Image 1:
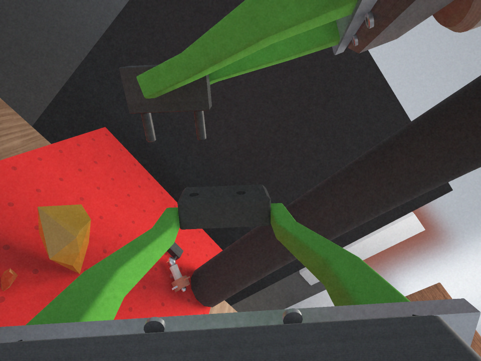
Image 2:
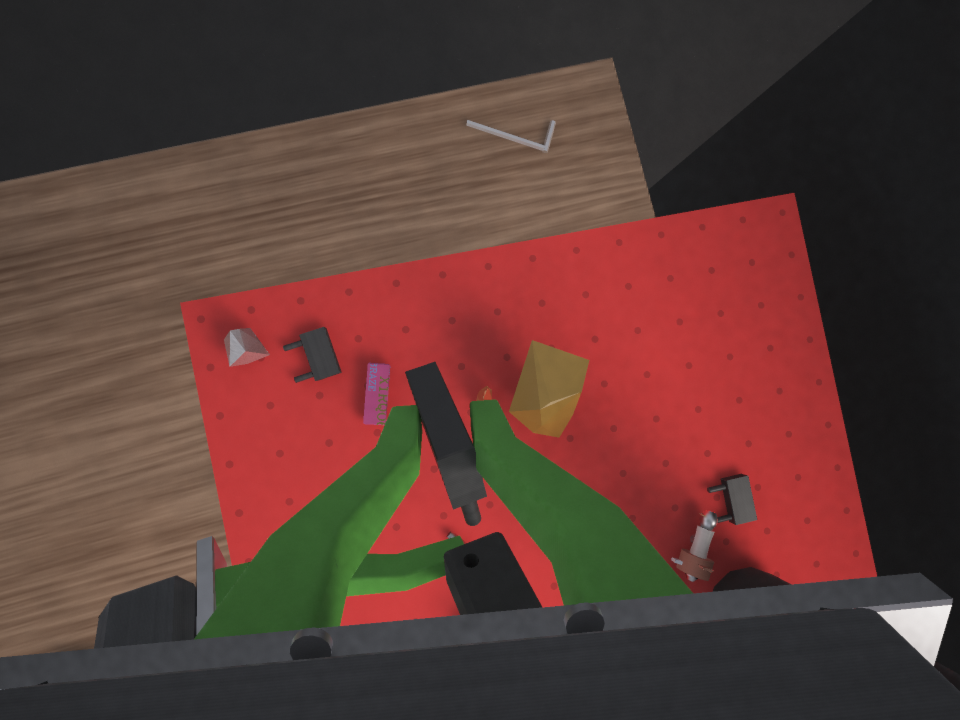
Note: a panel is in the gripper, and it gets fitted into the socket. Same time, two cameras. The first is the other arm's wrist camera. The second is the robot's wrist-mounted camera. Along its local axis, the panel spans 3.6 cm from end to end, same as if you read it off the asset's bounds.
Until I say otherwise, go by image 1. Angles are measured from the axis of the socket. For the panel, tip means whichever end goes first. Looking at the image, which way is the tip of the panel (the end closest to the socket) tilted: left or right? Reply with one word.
right
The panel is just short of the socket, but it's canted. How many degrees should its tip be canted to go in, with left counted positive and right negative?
+3°
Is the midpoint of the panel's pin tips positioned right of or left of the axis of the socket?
left
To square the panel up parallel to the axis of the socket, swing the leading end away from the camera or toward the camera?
toward
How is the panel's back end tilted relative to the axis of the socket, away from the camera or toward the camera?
toward
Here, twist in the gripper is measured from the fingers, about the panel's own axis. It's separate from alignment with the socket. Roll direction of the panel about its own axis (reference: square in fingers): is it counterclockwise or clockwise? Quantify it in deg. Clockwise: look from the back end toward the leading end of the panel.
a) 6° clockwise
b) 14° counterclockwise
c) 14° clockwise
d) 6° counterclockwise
b
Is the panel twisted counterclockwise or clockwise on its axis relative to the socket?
clockwise
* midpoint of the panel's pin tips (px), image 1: (176, 140)
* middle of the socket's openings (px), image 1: (217, 193)
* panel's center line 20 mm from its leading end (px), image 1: (170, 100)
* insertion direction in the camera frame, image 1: [0.02, 0.95, 0.32]
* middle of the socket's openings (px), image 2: (486, 594)
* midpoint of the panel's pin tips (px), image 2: (460, 487)
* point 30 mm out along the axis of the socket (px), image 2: (485, 538)
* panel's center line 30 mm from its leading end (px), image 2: (440, 420)
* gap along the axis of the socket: 31 mm
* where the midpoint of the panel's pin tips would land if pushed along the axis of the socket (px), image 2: (464, 544)
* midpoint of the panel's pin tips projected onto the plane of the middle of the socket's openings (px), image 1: (182, 194)
